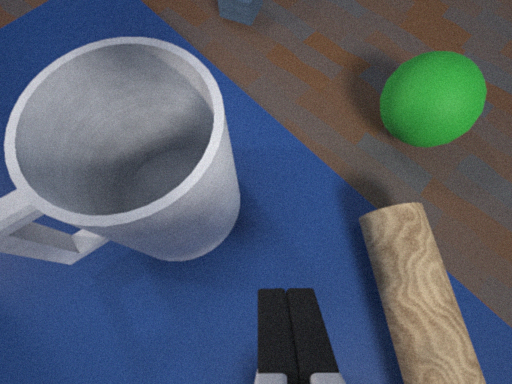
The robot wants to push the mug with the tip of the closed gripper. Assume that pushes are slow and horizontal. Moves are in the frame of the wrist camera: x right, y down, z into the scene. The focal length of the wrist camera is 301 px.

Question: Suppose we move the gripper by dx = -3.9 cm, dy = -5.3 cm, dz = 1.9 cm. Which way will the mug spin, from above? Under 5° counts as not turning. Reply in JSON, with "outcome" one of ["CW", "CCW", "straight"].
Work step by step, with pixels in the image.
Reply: The push goes from [285, 310] to [195, 176].
In the image, it goes mostly up.
The center of mass is at [151, 183]. Projected to the push's height, it's at [137, 168].
The push's line passes right of the center of mass.
Pushing up, right of the center of mass, turns it counterclockwise.
Answer: {"outcome": "CCW"}

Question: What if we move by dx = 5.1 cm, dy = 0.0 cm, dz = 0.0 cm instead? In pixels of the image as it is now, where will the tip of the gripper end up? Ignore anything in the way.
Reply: [416, 309]

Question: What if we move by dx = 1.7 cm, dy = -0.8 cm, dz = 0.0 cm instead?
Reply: [329, 288]
